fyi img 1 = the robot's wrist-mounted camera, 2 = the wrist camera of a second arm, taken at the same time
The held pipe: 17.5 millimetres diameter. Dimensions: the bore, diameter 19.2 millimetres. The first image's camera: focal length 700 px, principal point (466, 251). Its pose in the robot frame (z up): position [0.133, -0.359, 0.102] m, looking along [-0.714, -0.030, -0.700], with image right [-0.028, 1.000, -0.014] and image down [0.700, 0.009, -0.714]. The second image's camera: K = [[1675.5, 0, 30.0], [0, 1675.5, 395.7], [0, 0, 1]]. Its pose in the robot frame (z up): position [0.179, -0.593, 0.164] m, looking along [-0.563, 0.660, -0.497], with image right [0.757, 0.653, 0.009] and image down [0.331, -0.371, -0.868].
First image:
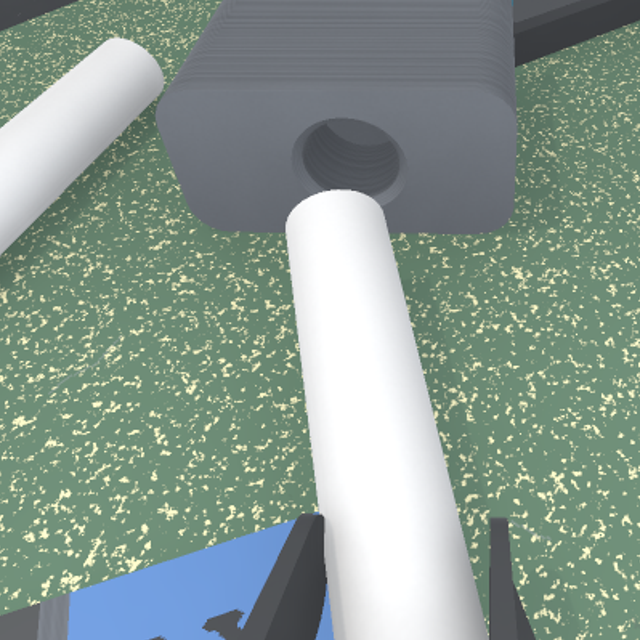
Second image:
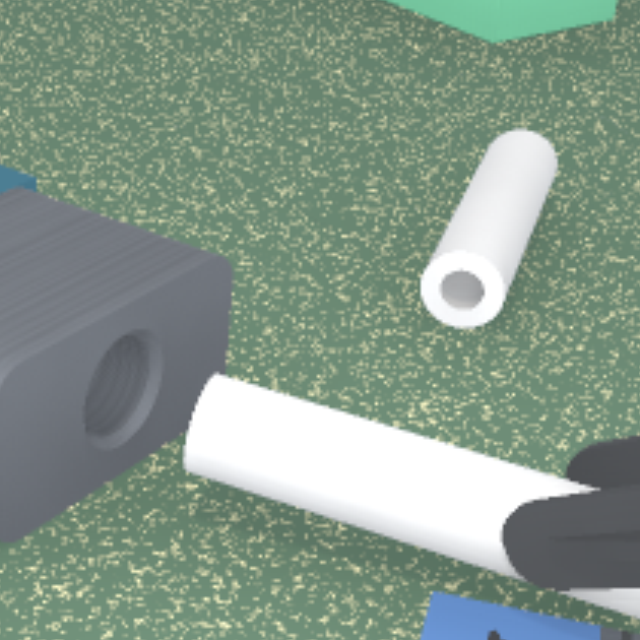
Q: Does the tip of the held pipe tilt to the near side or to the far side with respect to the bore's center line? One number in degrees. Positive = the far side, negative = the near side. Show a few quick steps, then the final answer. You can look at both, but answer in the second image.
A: If it were straight, the held pipe would be seen about 61° from end-on
It's seen about 77° from end-on
Its rear end leans 77 - 61 = 16° to the far side, so its tip points to the near side
So: -16
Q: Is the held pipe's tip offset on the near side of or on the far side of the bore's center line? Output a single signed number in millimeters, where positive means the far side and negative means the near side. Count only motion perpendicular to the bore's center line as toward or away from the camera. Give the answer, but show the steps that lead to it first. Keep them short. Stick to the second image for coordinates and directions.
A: The second image: tip at (202, 422), bore at (124, 389)
The first image: tip at (336, 225), bore at (349, 167)
Let g be the gap along the axis, d the offset away from the second image's camera, and s the offset downward in the second image
s ≈ 0.1 mm
In the second image it looks 14.5 mm out along the axis: 0.85 g + 0.52 d = 14.5
In the first image it looks 0.0 mm across the axis (right is positive): 0.95 d - 0.3 s = 0.0
Solving: g = 17.0 mm, d = 0.0 mm
So: 0.0
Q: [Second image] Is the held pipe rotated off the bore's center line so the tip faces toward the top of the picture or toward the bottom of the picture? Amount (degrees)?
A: down, 5°
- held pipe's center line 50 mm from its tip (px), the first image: (384, 492)
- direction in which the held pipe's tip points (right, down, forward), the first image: [-0.25, -0.73, 0.63]
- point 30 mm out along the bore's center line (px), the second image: (266, 448)
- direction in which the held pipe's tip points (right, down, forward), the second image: [-0.90, -0.29, 0.32]
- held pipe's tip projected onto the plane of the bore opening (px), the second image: (124, 390)
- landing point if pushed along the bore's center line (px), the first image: (350, 167)
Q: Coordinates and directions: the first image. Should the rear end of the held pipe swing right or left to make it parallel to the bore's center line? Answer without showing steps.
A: left
